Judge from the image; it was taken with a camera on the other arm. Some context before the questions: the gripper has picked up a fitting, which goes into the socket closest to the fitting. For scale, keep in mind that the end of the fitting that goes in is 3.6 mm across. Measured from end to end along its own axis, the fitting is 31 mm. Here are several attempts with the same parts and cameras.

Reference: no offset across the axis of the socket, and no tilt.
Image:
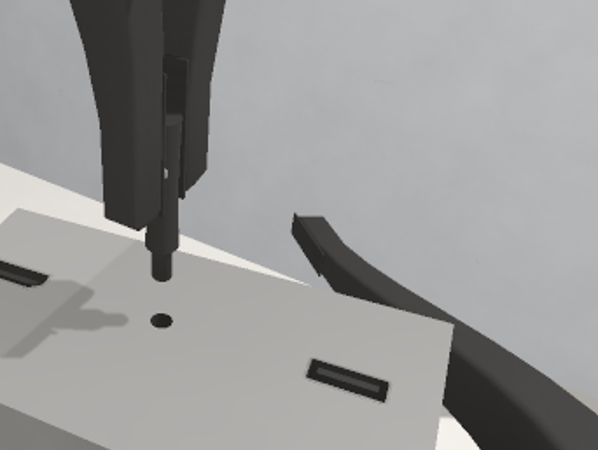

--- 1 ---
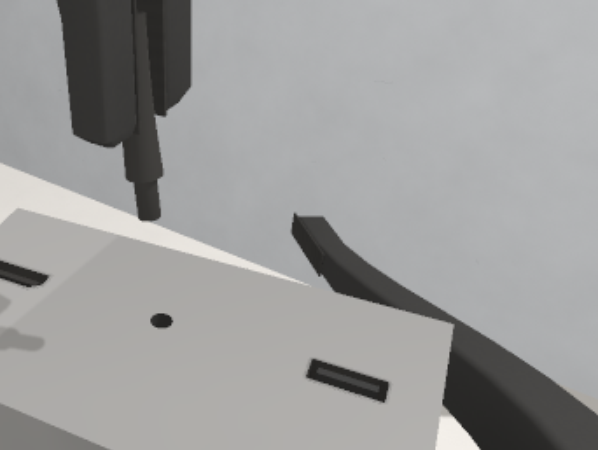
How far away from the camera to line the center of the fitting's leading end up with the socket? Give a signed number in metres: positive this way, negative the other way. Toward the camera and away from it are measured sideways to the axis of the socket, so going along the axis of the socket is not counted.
0.007
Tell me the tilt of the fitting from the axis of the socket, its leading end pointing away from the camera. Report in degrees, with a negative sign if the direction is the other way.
-9

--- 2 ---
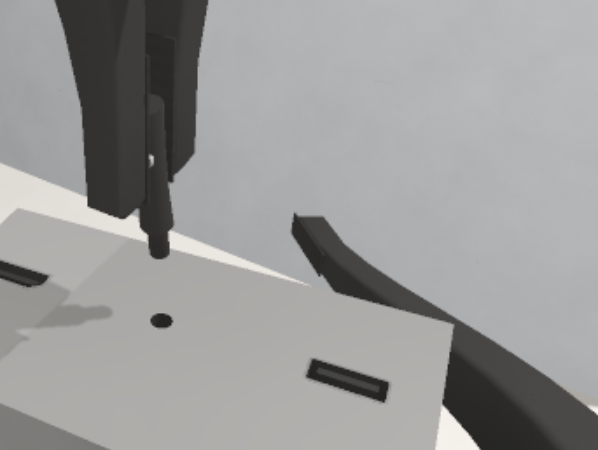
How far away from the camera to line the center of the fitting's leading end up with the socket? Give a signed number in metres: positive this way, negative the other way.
-0.002
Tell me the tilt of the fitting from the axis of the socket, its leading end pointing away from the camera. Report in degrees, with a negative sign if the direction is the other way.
8

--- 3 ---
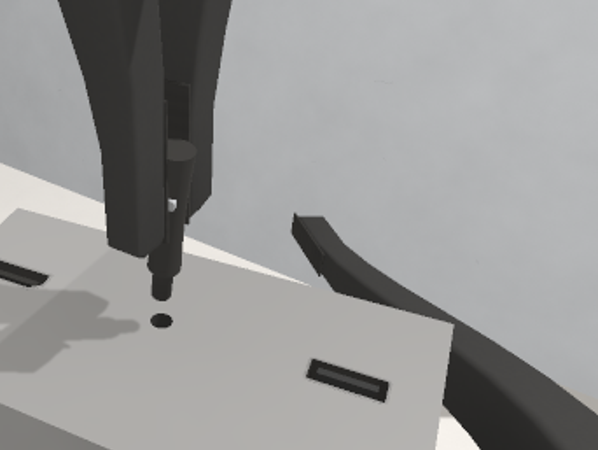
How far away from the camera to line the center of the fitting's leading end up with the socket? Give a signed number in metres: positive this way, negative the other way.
0.001
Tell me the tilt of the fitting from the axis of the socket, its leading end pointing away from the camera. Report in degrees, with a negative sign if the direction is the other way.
5

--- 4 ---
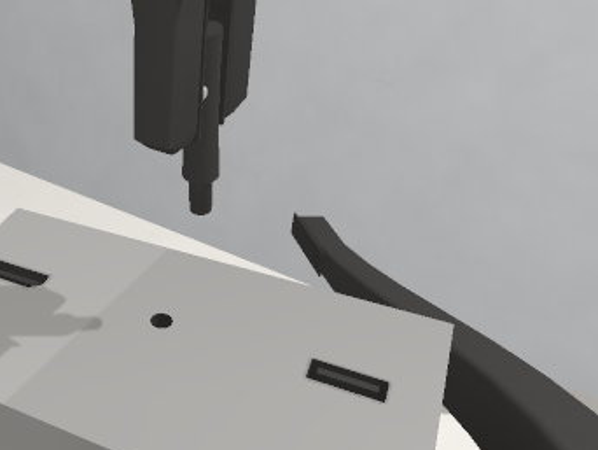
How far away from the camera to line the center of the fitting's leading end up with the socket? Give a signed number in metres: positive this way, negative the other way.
0.001
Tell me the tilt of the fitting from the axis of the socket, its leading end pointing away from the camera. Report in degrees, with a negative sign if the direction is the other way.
4

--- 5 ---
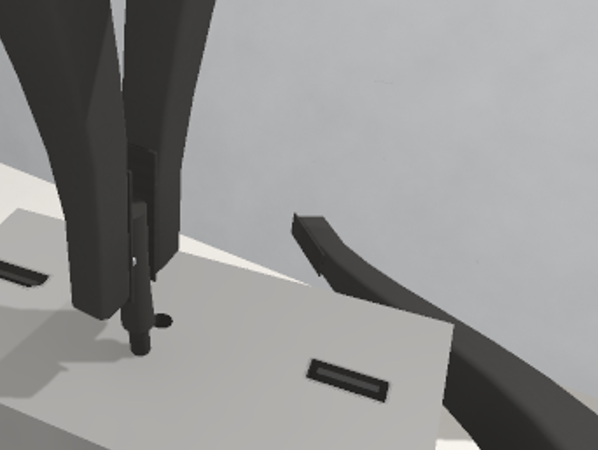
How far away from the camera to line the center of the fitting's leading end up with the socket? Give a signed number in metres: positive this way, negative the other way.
0.007
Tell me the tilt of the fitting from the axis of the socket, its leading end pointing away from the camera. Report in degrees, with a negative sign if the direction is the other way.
2

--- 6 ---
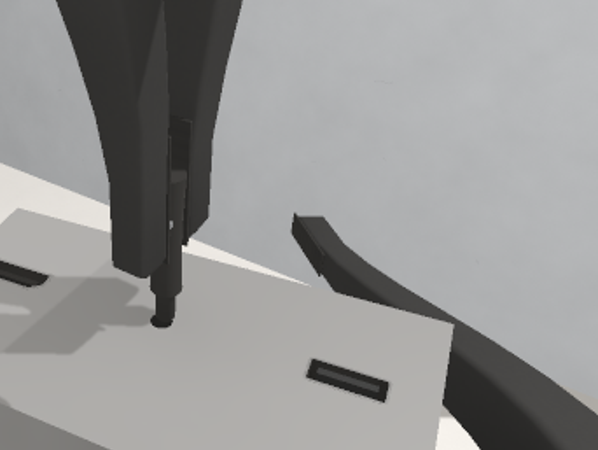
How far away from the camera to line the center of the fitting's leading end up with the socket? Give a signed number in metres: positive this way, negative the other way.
-0.001
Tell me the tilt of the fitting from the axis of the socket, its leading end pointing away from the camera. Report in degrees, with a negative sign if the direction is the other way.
0

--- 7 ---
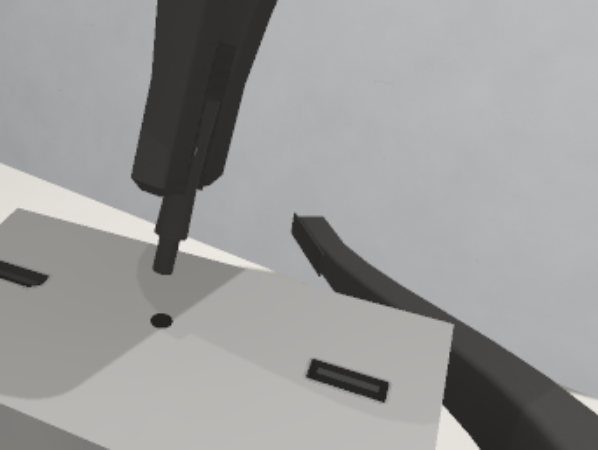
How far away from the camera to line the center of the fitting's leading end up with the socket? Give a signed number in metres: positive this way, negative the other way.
0.000
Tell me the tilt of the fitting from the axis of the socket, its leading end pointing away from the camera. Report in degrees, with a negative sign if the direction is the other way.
-17
